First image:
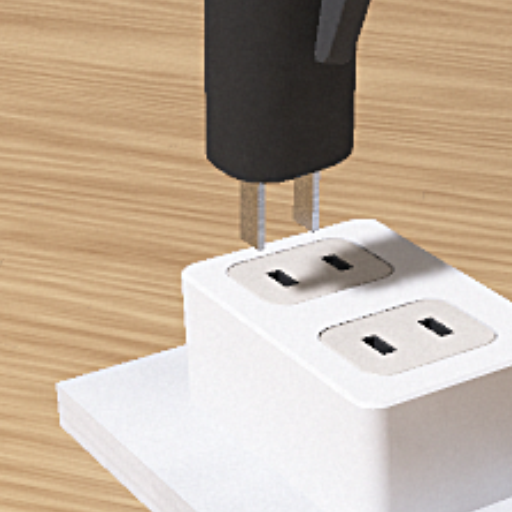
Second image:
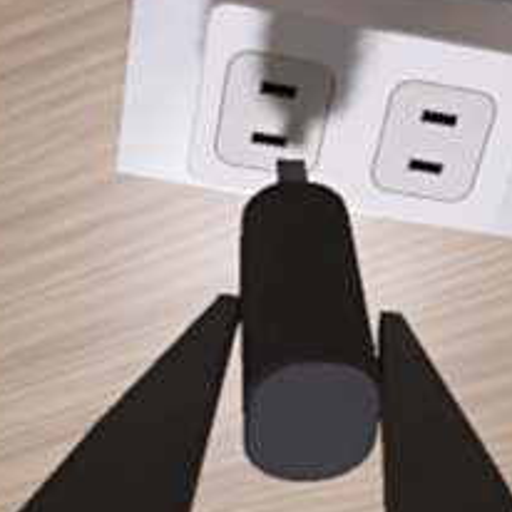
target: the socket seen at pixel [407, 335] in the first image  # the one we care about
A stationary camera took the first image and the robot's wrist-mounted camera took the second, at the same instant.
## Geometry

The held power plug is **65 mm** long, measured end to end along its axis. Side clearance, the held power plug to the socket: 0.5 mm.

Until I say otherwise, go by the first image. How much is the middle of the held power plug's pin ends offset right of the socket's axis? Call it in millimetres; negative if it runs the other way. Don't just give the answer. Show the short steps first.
Tip at (279, 235), socket at (407, 335)
Gap along the axis ≈ 12.0 mm
Pushed straight in, it lands at (282, 292)
Its miss has a component of 124.0 px left
Scale that way ≈ 5.25 px/mm
Offset = 124.0 / 5.25 = 23.6 mm
So: -23.6
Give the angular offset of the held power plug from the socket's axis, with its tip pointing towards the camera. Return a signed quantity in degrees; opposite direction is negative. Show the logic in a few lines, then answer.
Tip at (279, 235)
30 mm back along its center line: (280, 94)
If it were straight, that would be at (271, 88)
The difference has a component of 5.1 px closer to the camera
At about 1.83 px/mm, that's 5.1 / 1.83 = 2.8 mm
Its rear end leans asin(2.8 / 30) = 5° that way, so its tip points farther from the camera
So: -5
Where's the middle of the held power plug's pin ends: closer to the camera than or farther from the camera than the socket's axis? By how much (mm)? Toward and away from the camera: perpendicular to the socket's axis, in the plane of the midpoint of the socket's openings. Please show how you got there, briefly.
The first image: tip at (279, 235), socket at (407, 335)
The second image: tip at (288, 185), socket at (432, 142)
Let g be the gap along the axis, d the offset away from the first image's camera, and s the offset to the right in the first image
s ≈ -23.6 mm
In the first image it looks 19.8 mm out along the axis: 0.89 g + 0.45 d + 0.02 s = 19.8
In the second image it looks 4.3 mm out along the axis: 0.52 g - 0.68 d - 0.52 s = 4.3
Solving: g = 12.2 mm, d = 21.0 mm
So: Farther, 21.0 mm
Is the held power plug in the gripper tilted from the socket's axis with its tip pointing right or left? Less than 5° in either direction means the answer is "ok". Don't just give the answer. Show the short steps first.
Tip at (279, 235)
30 mm back along its center line: (280, 94)
If it were straight, that would be at (271, 88)
The difference has a component of 8.9 px right
At about 5.39 px/mm, that's 8.9 / 5.39 = 1.7 mm
Its rear end leans asin(1.7 / 30) = 3° that way, so its tip points left
So: ok
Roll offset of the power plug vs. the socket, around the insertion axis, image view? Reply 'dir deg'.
ccw 6
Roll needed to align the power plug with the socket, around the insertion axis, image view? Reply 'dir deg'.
cw 6
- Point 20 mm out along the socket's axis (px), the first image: (405, 237)
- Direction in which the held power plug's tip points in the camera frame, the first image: [-0.06, 0.87, 0.49]
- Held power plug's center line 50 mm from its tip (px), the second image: (305, 353)
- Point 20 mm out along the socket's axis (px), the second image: (440, 193)
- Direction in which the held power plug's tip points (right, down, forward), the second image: [-0.09, -0.50, 0.86]
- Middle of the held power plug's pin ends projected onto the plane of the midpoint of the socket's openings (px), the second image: (290, 156)
